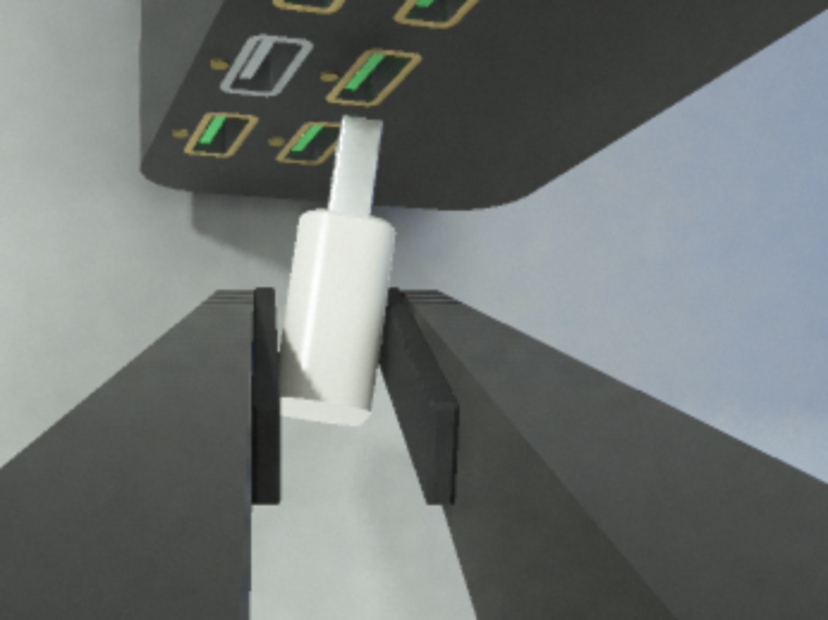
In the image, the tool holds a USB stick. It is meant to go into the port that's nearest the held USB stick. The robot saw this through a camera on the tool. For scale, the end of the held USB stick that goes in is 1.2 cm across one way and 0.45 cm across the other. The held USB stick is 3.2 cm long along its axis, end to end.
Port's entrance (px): (372, 78)
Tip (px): (358, 136)
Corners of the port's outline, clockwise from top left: (372, 52), (413, 57), (371, 102), (333, 98)
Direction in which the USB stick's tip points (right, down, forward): [0.15, -0.97, 0.21]
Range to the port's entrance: 12.7 cm
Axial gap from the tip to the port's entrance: 0.59 cm
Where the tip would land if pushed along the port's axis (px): (356, 89)
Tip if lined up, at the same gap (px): (374, 127)

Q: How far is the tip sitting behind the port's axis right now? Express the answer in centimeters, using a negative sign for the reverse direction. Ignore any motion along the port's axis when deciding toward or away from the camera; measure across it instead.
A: 0.24

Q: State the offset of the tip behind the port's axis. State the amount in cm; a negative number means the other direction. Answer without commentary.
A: 0.24

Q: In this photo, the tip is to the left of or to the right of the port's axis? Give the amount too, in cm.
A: Left, 0.19 cm

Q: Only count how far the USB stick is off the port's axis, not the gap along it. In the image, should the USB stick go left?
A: No

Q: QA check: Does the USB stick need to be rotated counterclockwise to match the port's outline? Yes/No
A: No

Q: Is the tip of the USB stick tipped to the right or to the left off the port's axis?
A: Right

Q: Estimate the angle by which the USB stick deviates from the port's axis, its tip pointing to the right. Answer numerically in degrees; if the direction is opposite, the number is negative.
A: 10
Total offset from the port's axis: 0.31 cm
